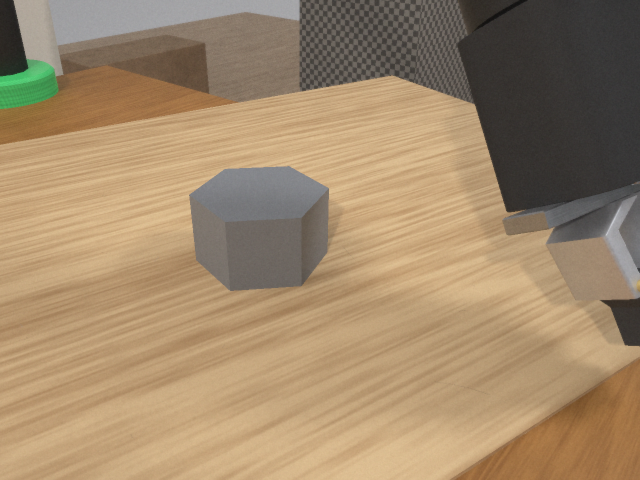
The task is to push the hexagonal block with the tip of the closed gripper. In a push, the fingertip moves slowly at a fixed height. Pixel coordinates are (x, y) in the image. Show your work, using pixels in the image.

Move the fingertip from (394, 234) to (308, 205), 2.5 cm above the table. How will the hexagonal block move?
Center of mass: (261, 224)
Looking along the push, its line passes 2.0 cm right of the center of mass.
Pushing on the right turns it counterclockwise.
Answer: It slides, and turns counterclockwise by about 25° (seen from above).
